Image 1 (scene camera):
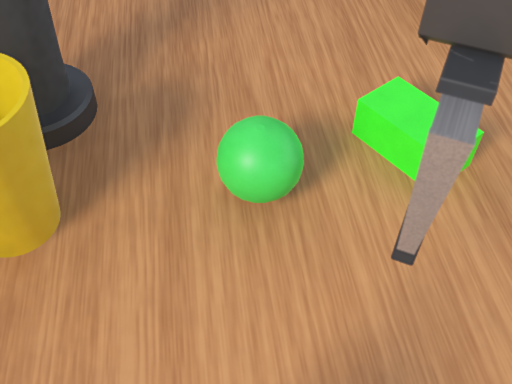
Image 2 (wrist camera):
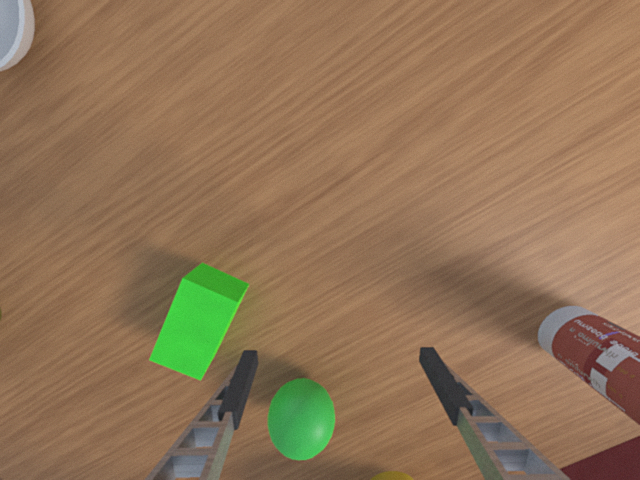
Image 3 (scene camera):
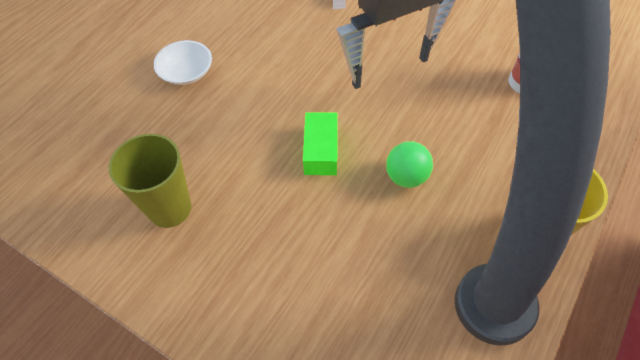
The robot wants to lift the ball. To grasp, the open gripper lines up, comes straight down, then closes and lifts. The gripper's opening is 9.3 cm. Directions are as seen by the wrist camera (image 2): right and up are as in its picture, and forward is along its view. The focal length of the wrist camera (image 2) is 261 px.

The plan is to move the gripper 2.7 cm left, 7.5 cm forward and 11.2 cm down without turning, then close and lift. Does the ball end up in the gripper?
No.

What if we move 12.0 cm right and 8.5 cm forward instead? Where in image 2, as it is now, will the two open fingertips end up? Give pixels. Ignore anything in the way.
(413, 314) and (516, 313)

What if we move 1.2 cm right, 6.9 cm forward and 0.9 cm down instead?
(291, 331) and (402, 329)

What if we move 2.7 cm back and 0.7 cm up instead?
(244, 368) and (441, 365)

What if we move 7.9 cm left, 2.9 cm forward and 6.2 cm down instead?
(153, 429) and (288, 426)

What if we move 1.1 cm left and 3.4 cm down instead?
(238, 416) and (399, 413)

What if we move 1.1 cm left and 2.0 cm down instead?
(239, 391) and (400, 388)

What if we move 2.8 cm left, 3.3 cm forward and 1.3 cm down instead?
(229, 354) and (361, 351)

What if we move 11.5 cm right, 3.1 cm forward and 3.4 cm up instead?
(433, 288) and (567, 286)
